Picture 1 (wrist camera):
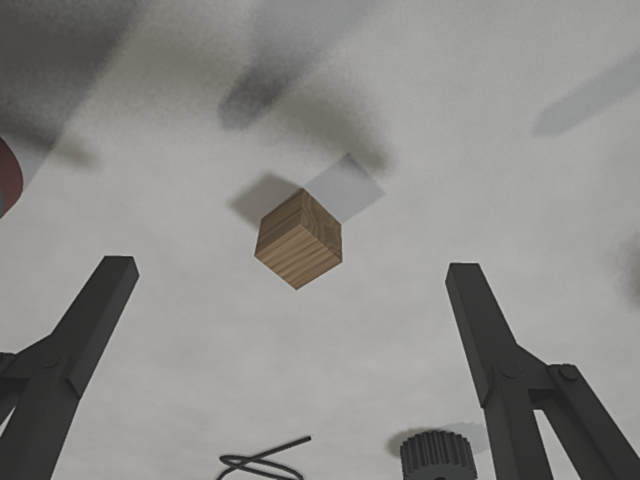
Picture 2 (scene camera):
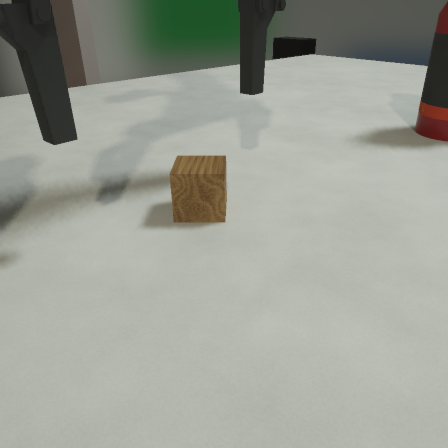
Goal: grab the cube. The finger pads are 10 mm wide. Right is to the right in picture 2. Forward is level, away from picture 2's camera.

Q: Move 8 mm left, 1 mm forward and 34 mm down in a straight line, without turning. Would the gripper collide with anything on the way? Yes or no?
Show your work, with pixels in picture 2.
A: Path of the gripper's tip: [173, 111] to [162, 177]
Height above the table: 48 mm to 14 mm
Nothing is in the way.
Answer: No
